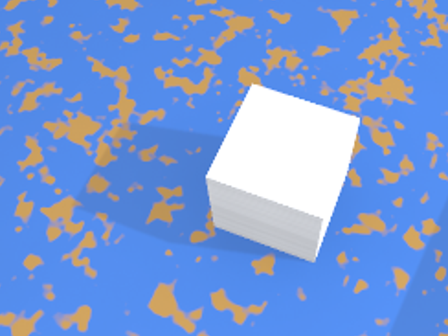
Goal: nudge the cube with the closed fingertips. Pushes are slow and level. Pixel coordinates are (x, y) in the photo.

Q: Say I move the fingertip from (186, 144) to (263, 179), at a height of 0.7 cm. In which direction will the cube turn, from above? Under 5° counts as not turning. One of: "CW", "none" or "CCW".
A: none
